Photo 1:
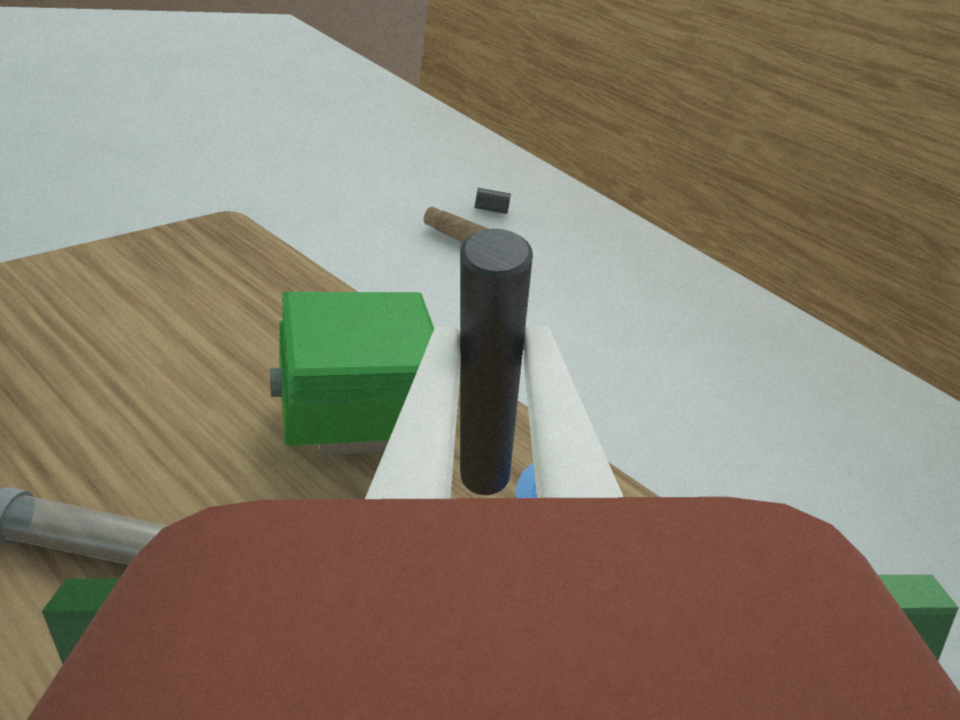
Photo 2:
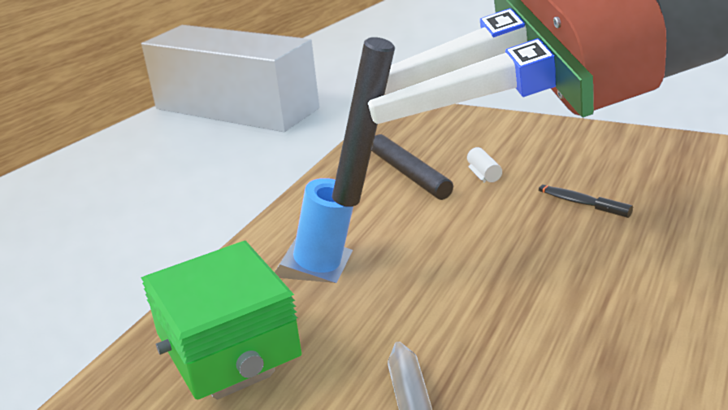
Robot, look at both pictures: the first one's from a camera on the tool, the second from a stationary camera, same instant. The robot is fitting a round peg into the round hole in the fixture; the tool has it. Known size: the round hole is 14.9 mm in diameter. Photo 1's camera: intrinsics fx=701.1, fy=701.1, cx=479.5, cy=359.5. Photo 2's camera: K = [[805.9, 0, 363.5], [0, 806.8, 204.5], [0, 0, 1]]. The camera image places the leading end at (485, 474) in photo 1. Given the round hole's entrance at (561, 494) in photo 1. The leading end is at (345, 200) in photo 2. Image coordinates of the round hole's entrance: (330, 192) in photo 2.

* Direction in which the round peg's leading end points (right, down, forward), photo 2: [-0.19, 0.81, 0.55]

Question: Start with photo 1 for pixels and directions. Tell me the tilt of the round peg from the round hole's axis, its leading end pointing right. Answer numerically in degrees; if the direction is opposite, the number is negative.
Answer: 0
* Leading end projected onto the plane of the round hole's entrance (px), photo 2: (341, 218)
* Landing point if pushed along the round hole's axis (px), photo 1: (484, 494)
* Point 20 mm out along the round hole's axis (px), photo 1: (568, 460)
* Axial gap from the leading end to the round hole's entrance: 12 mm
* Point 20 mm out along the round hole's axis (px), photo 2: (336, 161)

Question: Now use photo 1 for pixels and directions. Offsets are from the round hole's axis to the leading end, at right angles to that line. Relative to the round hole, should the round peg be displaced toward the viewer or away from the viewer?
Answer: Away from the viewer

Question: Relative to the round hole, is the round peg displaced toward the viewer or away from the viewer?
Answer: Toward the viewer

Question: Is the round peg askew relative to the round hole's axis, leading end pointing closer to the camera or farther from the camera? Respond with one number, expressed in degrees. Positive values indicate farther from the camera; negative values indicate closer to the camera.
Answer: 0
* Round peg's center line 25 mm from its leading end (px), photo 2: (354, 158)
